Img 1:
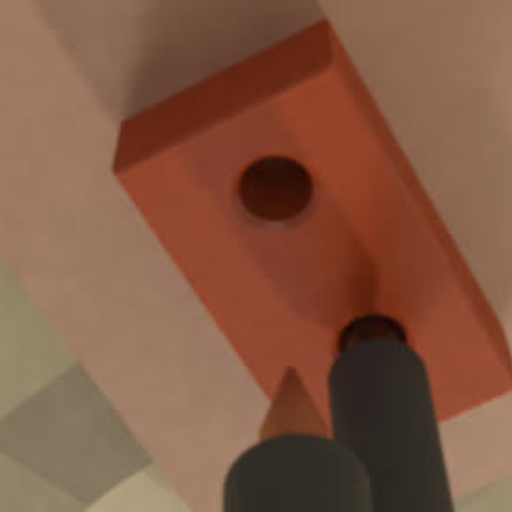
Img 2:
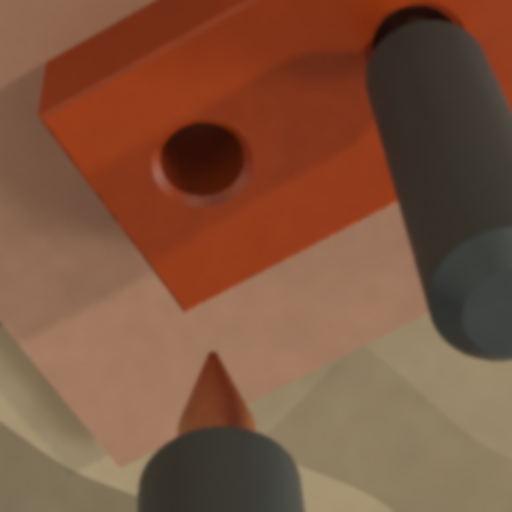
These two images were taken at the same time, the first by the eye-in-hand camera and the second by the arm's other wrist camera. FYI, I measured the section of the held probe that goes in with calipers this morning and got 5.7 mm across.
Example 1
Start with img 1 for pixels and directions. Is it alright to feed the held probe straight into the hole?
Yes. It's lined up and straight, so guide it straight in.
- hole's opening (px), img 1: (276, 192)
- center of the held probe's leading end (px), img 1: (290, 370)
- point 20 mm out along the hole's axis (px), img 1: (279, 299)
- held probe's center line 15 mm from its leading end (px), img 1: (296, 493)
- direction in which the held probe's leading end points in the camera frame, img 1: [-0.04, -0.42, 0.91]
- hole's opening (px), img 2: (202, 163)
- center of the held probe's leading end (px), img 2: (212, 355)
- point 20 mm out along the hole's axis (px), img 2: (208, 283)
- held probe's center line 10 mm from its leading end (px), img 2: (217, 443)
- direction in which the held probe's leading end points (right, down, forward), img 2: [-0.05, -0.41, 0.91]
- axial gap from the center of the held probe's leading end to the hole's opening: 31 mm
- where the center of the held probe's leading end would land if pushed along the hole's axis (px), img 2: (202, 157)
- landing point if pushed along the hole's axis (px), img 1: (282, 192)
